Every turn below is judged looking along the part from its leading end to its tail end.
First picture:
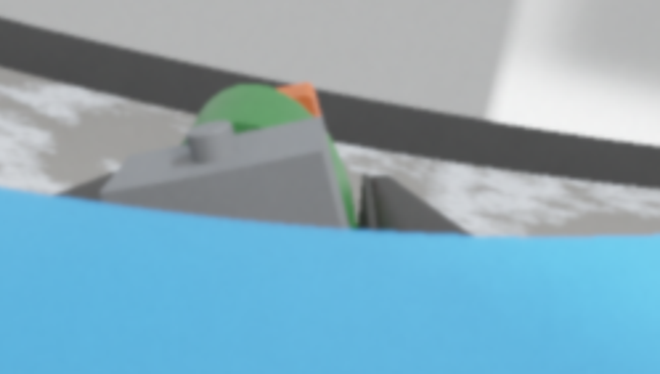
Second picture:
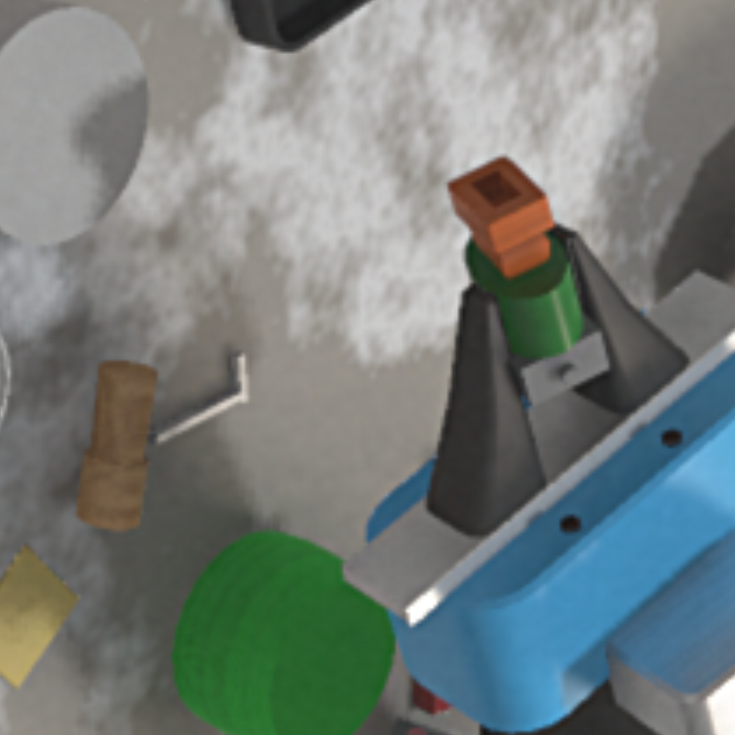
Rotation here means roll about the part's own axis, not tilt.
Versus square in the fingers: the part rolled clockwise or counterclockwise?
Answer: clockwise
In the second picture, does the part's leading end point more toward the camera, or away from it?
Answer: toward
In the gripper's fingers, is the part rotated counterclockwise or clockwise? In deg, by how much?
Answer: 18.0° clockwise
